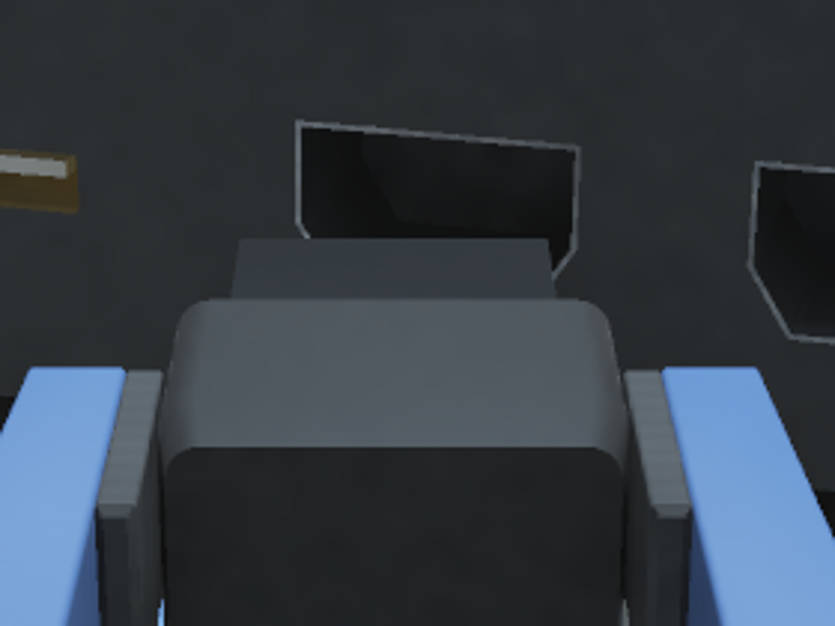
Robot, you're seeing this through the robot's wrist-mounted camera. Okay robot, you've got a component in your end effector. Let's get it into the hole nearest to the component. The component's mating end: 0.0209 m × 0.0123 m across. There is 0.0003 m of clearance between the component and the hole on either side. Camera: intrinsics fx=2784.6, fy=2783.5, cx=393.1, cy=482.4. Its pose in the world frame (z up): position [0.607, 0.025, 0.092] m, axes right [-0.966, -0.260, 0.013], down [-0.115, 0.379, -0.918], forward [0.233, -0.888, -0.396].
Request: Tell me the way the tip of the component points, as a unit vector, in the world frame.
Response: [0.26, -0.97, 0.01]
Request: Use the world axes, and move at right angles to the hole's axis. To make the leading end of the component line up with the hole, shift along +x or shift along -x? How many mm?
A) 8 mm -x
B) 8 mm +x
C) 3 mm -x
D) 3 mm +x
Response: D
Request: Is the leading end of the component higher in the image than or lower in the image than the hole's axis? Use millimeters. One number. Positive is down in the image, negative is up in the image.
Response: 0
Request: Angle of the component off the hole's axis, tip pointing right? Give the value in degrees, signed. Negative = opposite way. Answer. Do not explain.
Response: -15.0
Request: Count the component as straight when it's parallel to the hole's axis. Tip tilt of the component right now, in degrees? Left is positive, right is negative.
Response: +15.0°
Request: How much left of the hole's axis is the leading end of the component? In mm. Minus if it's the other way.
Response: -3
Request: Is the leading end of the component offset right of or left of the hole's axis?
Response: Right
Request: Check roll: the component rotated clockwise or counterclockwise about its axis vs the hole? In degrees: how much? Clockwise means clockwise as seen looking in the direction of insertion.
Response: 0.7° counterclockwise
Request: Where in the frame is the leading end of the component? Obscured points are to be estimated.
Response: [393, 322]
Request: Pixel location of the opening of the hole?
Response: [434, 218]
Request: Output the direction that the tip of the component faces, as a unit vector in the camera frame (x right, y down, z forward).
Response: [0.00, -0.41, 0.91]
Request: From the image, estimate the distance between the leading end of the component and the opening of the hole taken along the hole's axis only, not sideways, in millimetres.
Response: 23
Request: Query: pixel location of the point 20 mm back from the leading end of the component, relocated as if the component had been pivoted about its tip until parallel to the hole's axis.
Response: [310, 427]
